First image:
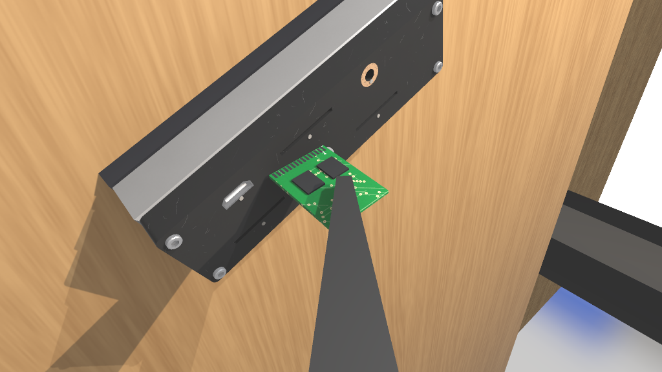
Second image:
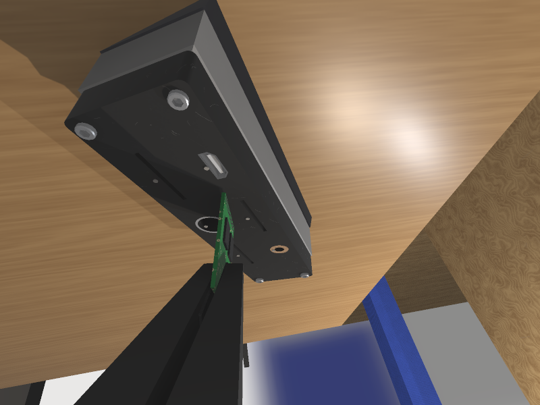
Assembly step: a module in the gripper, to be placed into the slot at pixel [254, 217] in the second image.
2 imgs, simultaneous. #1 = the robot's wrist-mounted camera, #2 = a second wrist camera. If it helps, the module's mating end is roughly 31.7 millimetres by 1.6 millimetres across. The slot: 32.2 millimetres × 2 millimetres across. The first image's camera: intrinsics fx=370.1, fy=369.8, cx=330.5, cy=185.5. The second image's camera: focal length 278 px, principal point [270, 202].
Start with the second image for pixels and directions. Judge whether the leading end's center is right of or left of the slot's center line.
Left
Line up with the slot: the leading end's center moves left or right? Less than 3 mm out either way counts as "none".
Right
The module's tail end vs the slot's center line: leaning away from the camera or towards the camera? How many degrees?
0°
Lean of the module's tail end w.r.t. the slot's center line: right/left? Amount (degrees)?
0°
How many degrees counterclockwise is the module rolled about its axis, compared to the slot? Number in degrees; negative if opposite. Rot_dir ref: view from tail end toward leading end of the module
-19
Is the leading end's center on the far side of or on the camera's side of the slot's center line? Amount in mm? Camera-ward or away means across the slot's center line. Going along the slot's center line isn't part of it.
6.1 mm to the camera's side
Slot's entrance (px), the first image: [307, 131]
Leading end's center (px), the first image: [297, 160]
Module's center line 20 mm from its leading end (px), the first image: [325, 182]
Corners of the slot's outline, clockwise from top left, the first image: [280, 153], [331, 107], [332, 110], [281, 155]
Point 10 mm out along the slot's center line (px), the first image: [321, 141]
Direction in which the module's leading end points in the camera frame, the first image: [-0.67, -0.52, 0.54]
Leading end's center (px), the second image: [228, 211]
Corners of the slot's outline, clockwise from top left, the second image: [239, 200], [243, 199], [267, 230], [263, 231]
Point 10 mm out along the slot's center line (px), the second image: [253, 234]
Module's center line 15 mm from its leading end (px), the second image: [225, 239]
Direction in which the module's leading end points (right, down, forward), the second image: [0.00, -0.83, 0.56]
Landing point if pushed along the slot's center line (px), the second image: [228, 209]
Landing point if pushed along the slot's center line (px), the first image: [295, 159]
